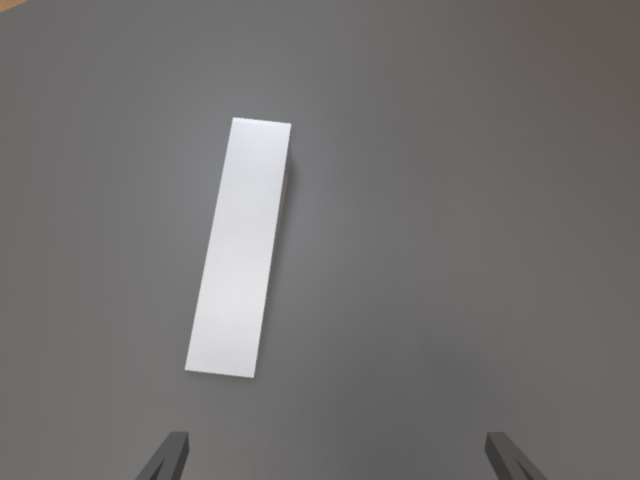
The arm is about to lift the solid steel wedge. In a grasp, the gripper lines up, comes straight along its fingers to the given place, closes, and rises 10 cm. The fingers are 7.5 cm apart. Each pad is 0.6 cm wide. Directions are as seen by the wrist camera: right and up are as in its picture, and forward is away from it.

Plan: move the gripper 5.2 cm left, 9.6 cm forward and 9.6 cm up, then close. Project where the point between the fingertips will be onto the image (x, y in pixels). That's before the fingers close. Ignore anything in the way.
(219, 143)

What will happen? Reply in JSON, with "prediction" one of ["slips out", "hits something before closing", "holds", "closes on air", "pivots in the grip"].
{"prediction": "holds"}
